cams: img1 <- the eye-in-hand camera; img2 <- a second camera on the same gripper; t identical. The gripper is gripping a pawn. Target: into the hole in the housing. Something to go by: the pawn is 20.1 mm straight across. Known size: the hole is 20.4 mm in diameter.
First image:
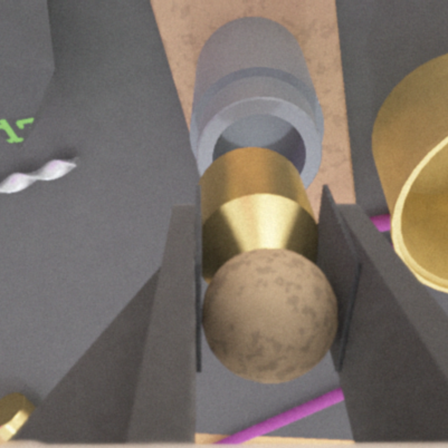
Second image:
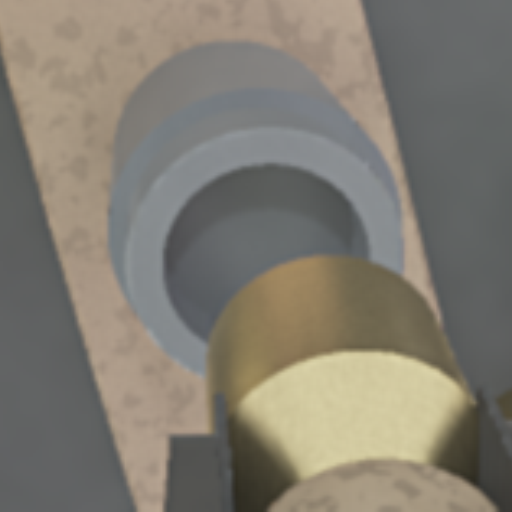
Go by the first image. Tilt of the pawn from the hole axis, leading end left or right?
Left
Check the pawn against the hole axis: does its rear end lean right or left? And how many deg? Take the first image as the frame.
Right, 2°
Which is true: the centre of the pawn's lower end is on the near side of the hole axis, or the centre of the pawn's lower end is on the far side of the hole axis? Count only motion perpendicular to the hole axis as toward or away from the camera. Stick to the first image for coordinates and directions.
Near side
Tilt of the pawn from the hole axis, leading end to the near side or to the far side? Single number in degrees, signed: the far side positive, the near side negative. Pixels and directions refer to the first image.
5
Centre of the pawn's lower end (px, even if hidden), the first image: (249, 197)
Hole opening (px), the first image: (259, 158)
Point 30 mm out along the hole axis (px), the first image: (267, 239)
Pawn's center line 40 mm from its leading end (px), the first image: (272, 339)
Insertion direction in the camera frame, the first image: [0.02, -0.65, 0.76]
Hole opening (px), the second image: (266, 263)
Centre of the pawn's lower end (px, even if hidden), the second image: (324, 361)
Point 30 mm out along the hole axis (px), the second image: (303, 370)
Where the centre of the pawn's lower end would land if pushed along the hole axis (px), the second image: (296, 289)
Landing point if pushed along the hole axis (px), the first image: (246, 146)
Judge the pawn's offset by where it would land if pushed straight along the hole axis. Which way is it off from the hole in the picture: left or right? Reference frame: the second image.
Right
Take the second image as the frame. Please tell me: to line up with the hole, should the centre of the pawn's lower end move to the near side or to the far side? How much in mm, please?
Near side, 3.6 mm
